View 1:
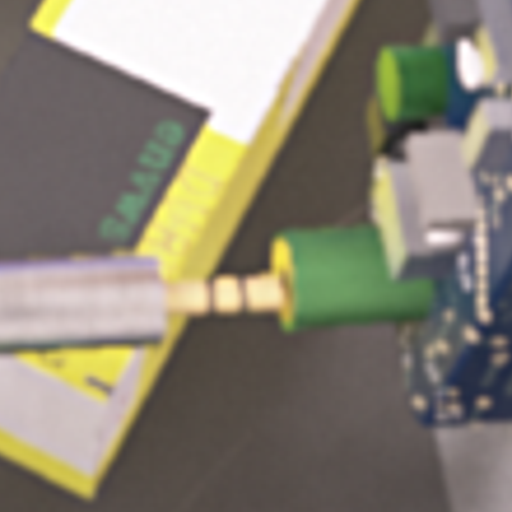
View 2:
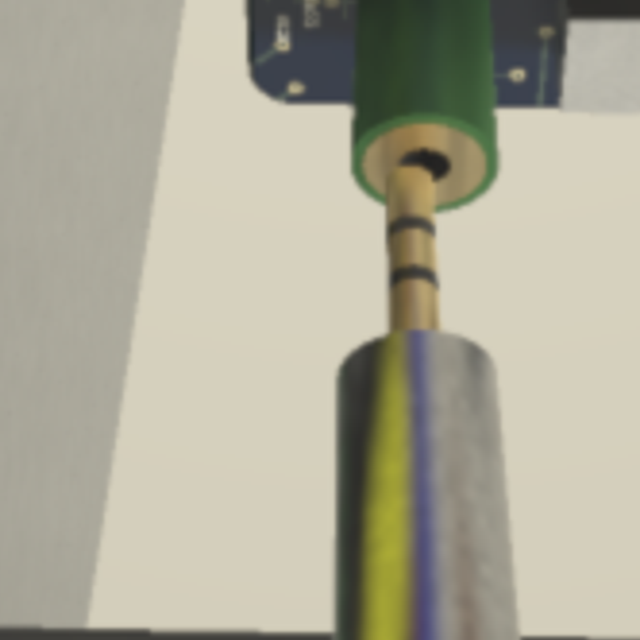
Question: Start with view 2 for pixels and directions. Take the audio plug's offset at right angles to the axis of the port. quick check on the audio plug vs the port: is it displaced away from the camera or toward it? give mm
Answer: away from the camera, 0.8 mm
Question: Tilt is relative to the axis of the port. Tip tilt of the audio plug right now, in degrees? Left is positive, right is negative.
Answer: +2°
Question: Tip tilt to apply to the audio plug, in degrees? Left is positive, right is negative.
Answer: -2°
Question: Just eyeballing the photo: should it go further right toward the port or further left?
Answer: It should go further right.
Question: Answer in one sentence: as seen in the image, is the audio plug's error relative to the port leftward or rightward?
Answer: Its error is leftward.
